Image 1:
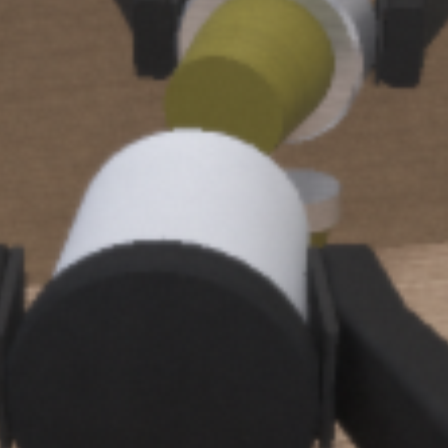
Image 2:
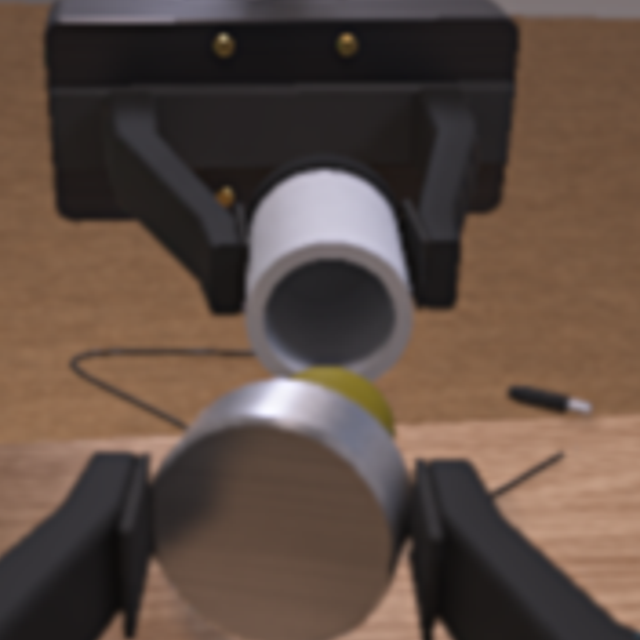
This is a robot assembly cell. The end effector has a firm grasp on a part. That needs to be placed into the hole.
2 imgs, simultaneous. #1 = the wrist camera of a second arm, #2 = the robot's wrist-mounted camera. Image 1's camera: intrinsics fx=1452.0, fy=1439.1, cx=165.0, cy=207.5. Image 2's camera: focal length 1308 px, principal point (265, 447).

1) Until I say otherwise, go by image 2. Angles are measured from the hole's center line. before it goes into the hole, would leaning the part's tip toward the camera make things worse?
no
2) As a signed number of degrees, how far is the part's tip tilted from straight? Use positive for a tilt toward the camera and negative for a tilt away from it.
-8°
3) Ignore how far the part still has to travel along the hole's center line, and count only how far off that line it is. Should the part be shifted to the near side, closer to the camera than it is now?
No
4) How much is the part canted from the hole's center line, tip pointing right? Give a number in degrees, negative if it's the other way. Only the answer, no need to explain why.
+14
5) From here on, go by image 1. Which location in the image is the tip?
(222, 113)
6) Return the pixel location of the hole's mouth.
(192, 238)
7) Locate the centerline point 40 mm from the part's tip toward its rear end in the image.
(287, 31)
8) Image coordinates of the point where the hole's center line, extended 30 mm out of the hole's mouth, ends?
(207, 164)
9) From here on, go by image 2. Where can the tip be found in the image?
(331, 427)
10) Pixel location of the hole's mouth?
(329, 319)
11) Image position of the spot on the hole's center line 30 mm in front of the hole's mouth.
(334, 391)
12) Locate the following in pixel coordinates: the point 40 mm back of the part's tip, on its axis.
(268, 537)
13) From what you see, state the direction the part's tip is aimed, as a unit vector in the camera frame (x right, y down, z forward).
[0.26, -0.39, 0.88]
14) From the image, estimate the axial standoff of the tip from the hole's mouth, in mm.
48 mm
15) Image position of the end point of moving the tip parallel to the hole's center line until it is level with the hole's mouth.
(323, 307)
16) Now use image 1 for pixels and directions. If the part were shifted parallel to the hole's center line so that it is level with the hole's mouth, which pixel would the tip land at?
(202, 221)
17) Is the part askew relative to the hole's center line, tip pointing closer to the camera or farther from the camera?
farther
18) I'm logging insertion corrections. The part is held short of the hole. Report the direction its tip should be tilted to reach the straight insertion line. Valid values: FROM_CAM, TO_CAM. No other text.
TO_CAM
